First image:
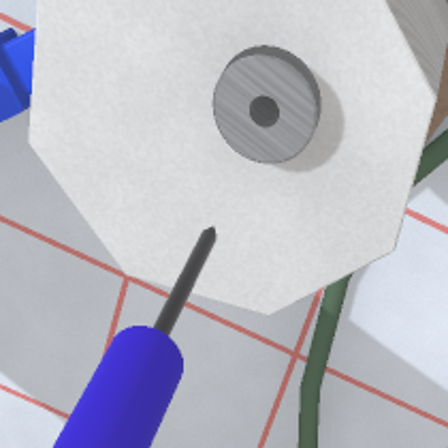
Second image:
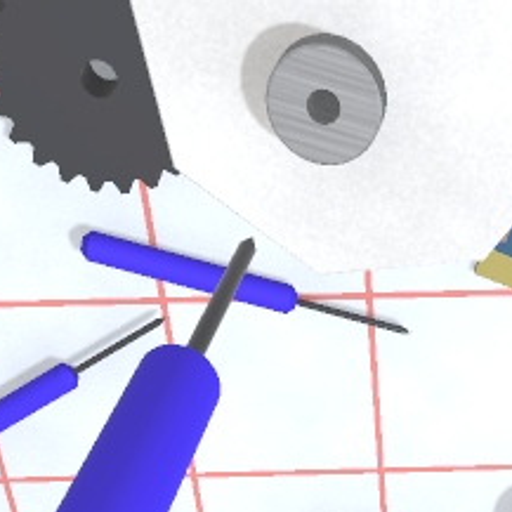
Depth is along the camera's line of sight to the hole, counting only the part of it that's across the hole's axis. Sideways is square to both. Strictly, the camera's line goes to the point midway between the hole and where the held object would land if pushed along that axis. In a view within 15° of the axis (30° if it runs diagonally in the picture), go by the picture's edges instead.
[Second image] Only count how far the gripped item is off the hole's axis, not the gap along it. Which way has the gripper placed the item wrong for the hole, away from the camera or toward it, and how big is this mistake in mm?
Away from the camera, 1.0 mm.
